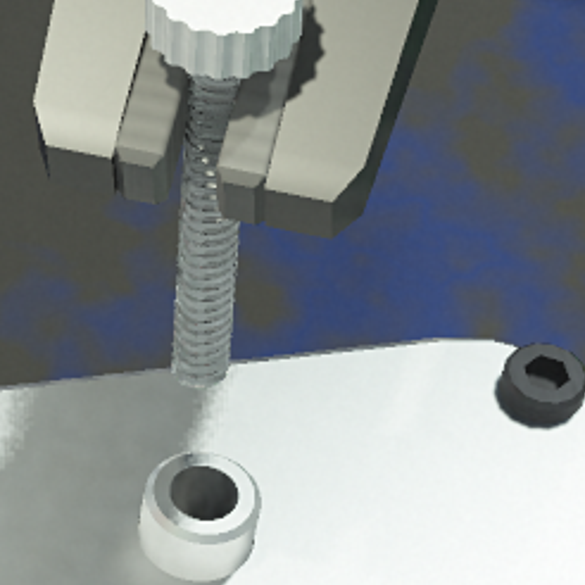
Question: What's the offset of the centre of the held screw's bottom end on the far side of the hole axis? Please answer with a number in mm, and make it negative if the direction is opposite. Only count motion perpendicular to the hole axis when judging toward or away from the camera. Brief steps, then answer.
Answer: Tip at [200, 369], hole at [204, 493]
Gap along the axis ≈ 11.7 mm
Pushed straight in, it lands at [172, 507]
Its miss has a component of 20.7 px toward the camera
Scale that way ≈ 14.79 px/mm
Offset = 20.7 / 14.79 = 1.4 mm
Final answer: -1.4
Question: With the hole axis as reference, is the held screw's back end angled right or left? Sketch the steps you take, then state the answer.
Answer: Tip at [200, 369]
20 mm back along its center line: [218, 92]
If it were straight, that would be at [253, 100]
The difference has a component of 36.1 px left
At about 21.41 px/mm, that's 36.1 / 21.41 = 1.7 mm
Its back end leans asin(1.7 / 20) = 5° that way, so its tip points right
Final answer: left
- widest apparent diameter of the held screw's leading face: 57 px
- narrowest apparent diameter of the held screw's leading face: 43 px
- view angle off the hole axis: 38 degrees
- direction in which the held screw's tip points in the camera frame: [0.04, 0.62, 0.79]
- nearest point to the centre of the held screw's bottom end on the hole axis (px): [233, 354]
